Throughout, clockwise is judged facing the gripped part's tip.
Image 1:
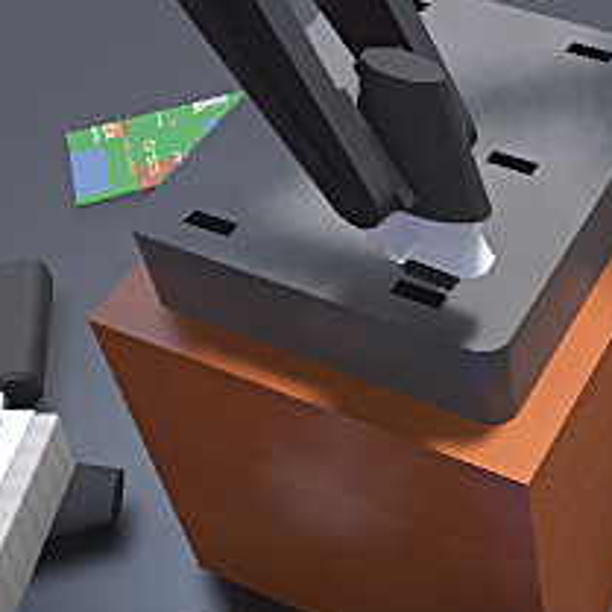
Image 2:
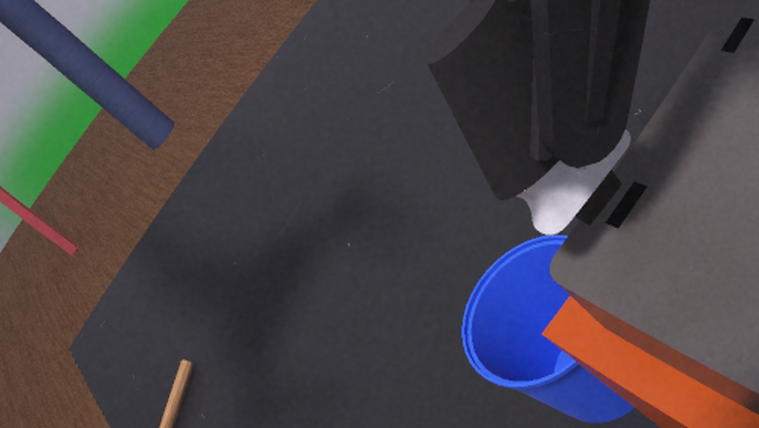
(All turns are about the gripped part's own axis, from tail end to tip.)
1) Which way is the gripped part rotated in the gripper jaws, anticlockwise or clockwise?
Clockwise

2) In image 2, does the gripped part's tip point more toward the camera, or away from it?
Away
